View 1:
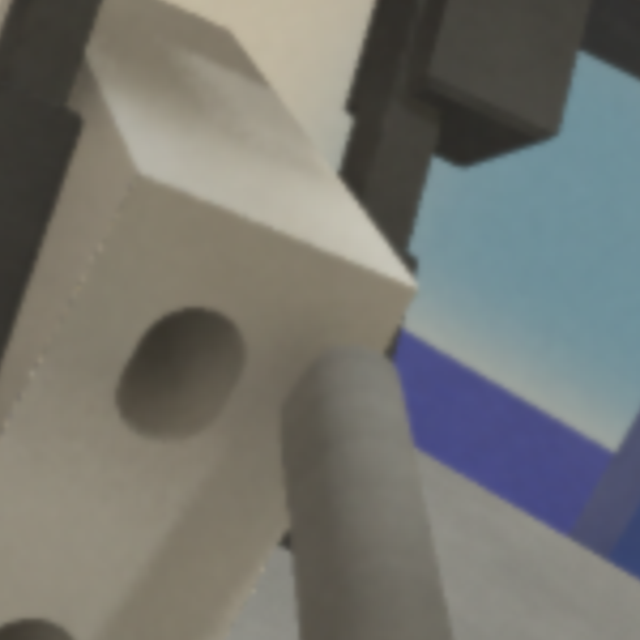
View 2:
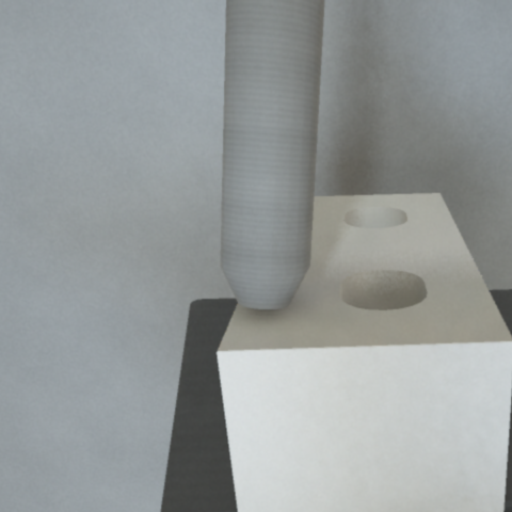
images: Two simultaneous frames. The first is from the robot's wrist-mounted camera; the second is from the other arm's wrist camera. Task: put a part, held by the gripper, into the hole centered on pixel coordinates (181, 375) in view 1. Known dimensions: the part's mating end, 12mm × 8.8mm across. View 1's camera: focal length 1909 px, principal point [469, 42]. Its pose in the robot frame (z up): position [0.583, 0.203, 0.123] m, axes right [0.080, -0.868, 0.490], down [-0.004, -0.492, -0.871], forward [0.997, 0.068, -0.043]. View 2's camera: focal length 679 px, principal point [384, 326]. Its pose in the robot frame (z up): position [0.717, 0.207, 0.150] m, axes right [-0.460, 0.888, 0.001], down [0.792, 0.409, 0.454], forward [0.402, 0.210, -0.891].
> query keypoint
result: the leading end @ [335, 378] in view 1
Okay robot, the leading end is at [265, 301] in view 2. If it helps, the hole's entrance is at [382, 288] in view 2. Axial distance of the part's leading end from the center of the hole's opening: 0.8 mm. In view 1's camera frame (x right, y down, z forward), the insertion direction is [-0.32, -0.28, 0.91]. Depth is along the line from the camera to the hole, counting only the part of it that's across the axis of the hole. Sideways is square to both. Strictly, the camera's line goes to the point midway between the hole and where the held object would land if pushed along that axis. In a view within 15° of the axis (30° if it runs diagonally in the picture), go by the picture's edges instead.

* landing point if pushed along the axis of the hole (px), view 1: [333, 374]
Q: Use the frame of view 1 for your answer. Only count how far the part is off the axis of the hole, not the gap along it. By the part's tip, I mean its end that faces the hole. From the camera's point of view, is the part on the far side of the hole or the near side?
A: The far side
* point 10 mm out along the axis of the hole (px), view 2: [381, 202]
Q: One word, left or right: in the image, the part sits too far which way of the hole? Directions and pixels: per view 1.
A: right
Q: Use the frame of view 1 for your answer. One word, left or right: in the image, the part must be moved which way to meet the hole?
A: left
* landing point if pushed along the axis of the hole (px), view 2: [266, 308]
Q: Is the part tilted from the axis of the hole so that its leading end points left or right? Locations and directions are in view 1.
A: right
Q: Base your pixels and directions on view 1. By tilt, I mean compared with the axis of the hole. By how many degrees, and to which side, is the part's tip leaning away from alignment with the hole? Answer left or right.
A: 11 degrees, right
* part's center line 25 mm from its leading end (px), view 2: [275, 52]
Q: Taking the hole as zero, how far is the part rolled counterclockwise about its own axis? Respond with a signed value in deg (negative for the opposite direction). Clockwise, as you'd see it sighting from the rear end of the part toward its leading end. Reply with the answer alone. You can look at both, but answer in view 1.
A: -3
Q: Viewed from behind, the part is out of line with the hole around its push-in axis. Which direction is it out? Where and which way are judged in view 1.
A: Clockwise
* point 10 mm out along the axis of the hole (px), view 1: [203, 429]
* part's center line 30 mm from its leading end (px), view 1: [368, 597]
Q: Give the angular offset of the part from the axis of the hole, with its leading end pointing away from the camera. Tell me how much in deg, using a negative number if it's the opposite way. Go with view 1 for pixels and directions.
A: -1
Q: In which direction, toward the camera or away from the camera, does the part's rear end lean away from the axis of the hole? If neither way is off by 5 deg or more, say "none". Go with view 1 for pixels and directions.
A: none
